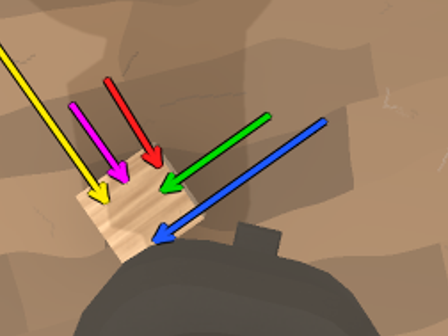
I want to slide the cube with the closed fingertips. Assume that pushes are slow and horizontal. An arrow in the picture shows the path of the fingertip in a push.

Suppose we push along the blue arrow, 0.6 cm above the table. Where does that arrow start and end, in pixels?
From [323, 121] to [156, 240]

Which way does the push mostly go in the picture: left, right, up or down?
left

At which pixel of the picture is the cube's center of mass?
[142, 205]

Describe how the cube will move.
It slides, and turns clockwise by about 50° (seen from above).
